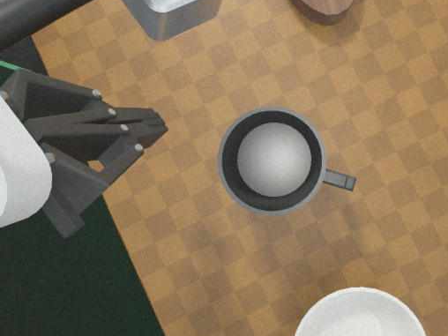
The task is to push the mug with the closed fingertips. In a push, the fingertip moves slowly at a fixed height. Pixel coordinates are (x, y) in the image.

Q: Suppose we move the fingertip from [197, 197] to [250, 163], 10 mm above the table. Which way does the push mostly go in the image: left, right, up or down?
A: right

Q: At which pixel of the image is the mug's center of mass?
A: [279, 161]

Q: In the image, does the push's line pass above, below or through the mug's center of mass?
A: Above it

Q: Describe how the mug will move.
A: It slides, and turns clockwise by about 10° (seen from above).
